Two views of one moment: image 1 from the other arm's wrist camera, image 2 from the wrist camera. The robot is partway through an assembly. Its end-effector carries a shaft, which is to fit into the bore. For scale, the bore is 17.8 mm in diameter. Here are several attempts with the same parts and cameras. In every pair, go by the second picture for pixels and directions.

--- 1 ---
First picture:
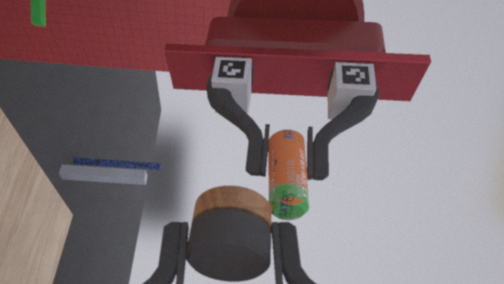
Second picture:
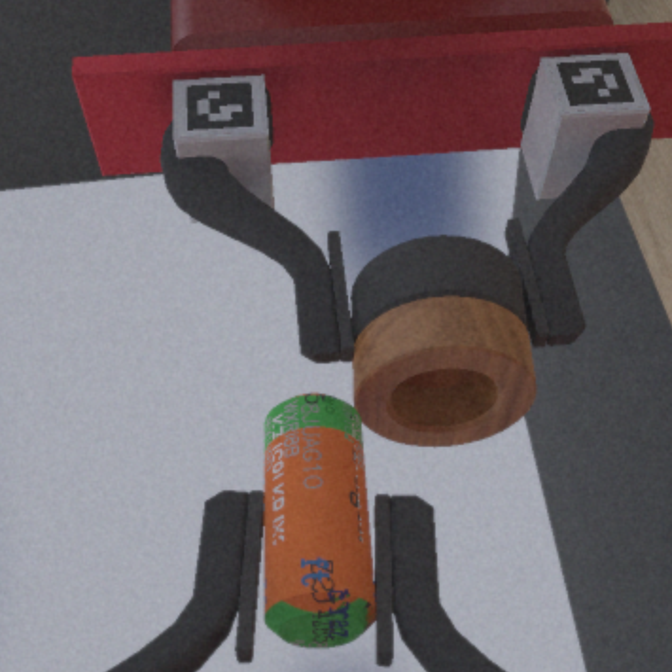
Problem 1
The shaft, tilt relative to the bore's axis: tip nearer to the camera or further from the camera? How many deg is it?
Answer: 6 degrees further
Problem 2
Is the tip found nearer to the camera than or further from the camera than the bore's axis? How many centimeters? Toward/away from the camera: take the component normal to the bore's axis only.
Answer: 0.00 cm
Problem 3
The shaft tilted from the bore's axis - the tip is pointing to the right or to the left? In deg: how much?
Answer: 2 degrees left
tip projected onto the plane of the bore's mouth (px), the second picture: (312, 409)

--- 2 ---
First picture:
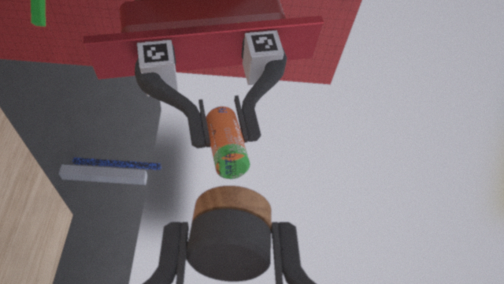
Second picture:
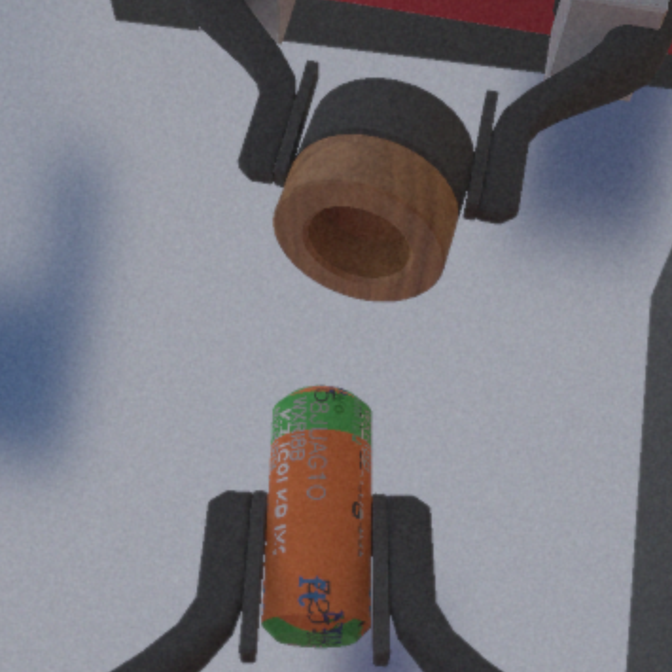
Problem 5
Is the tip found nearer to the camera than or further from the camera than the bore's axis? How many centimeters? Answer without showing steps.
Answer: 0.55 cm further
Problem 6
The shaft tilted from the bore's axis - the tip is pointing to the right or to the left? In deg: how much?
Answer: 15 degrees left
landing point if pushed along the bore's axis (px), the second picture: (366, 271)
